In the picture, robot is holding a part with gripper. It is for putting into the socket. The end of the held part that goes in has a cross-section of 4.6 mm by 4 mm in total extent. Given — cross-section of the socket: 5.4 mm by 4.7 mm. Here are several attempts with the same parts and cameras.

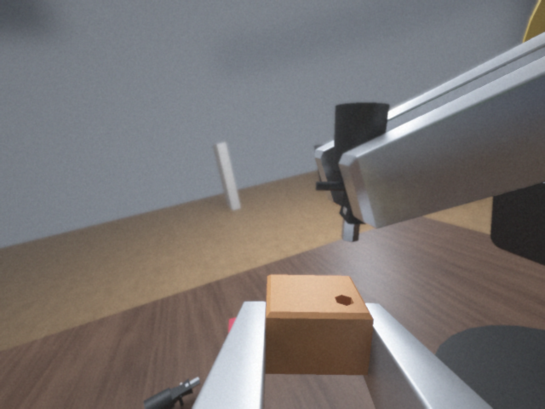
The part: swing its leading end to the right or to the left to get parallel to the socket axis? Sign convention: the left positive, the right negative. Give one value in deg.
0
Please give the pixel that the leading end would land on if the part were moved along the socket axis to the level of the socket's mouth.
[344, 299]
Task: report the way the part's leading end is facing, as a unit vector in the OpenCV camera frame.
[-0.02, 0.97, 0.23]

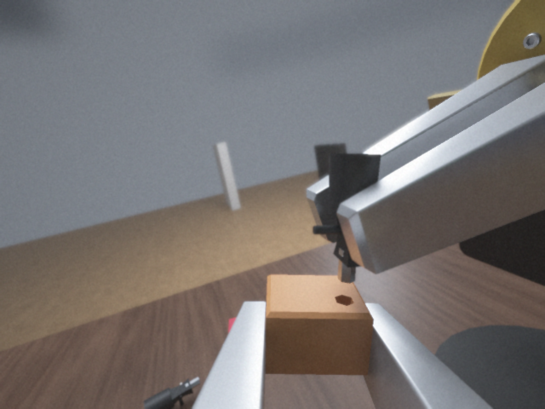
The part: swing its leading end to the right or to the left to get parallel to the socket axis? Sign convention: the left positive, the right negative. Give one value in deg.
1
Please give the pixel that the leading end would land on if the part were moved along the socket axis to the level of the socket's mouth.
[344, 302]
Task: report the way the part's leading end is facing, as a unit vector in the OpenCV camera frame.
[-0.02, 0.99, 0.17]

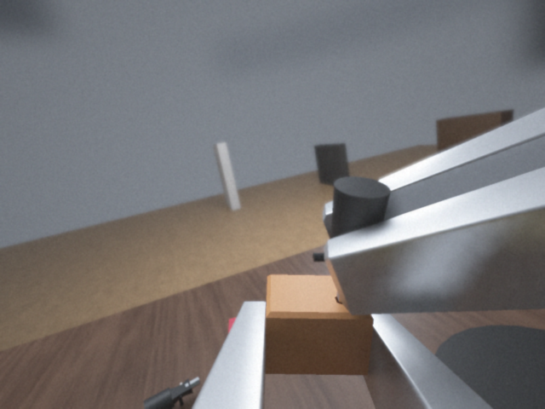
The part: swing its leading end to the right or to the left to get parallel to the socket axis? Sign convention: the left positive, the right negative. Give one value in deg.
-3
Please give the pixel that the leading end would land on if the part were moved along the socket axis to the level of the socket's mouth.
[344, 300]
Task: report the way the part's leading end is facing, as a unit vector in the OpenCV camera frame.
[-0.01, 0.91, 0.42]

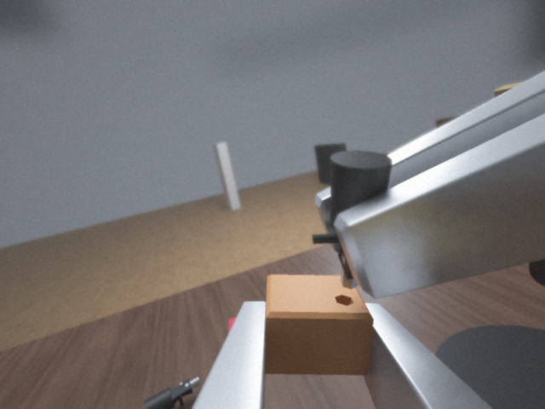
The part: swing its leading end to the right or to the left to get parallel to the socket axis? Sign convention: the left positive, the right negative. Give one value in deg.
0
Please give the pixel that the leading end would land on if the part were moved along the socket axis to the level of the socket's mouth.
[346, 307]
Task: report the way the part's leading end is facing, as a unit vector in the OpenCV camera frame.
[0.04, 0.91, 0.42]

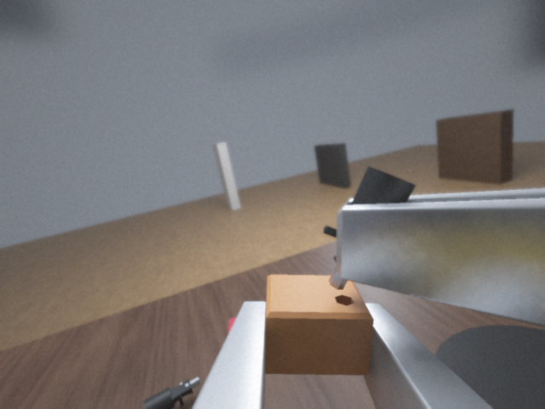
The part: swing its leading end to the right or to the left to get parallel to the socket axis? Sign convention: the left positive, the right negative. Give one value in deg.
-20
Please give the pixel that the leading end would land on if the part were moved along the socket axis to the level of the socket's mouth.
[334, 297]
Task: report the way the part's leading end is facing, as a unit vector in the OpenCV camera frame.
[-0.37, 0.90, 0.22]

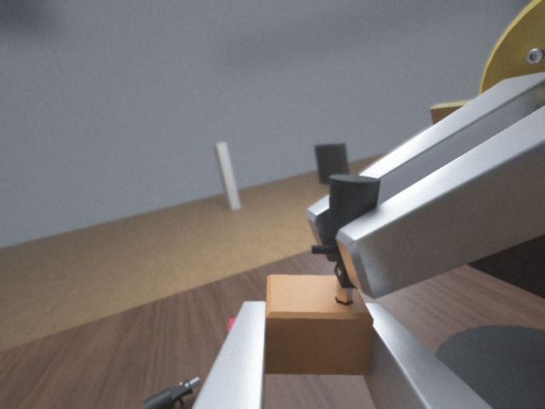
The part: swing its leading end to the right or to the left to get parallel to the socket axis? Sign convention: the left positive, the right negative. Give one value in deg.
0
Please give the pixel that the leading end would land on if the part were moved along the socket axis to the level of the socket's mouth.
[343, 300]
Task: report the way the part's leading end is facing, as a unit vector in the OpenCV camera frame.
[-0.02, 0.97, 0.23]
